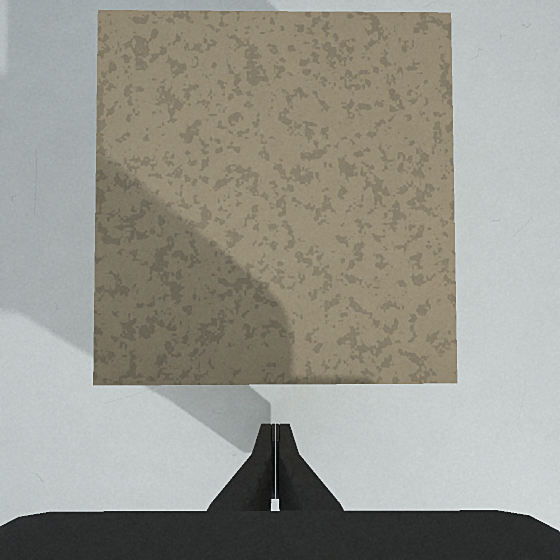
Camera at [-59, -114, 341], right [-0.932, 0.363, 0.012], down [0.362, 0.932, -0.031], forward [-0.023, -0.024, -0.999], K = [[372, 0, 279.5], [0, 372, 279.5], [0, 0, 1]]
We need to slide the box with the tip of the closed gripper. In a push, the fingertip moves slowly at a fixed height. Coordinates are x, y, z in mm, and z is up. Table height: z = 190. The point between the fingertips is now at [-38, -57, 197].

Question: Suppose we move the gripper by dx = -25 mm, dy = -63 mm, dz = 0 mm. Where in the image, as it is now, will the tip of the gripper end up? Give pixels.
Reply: [275, 271]

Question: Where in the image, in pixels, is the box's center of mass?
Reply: [275, 216]

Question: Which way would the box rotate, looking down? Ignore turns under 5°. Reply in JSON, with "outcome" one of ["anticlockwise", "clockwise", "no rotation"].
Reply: {"outcome": "no rotation"}
